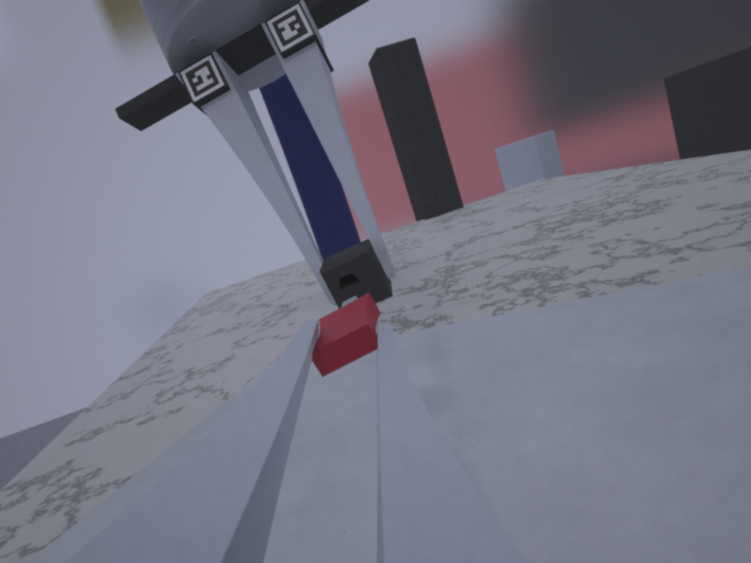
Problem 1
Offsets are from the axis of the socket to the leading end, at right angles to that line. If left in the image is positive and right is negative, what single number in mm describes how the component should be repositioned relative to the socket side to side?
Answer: +2.7 mm
